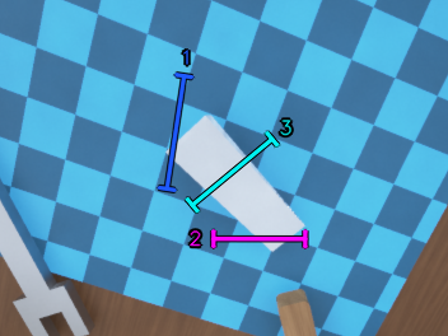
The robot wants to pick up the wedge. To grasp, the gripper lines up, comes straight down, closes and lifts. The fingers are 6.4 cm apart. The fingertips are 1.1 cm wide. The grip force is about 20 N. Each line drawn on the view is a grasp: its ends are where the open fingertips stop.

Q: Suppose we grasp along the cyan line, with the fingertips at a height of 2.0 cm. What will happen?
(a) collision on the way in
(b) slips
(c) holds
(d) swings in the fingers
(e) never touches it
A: c
